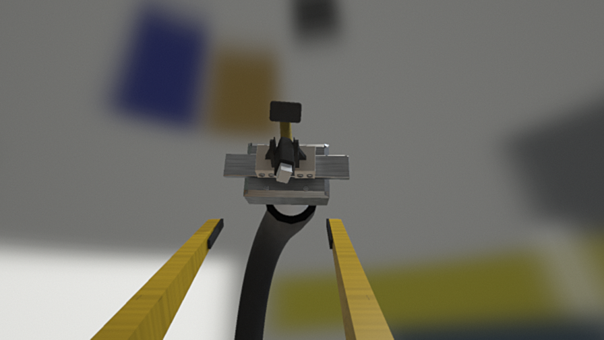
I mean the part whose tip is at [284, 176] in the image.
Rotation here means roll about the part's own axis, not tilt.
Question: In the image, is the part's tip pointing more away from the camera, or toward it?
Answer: toward
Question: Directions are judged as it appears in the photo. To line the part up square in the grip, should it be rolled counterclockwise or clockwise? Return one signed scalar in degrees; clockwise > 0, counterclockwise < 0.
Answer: -19.2
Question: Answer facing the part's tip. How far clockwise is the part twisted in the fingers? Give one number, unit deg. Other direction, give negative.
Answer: 19.2
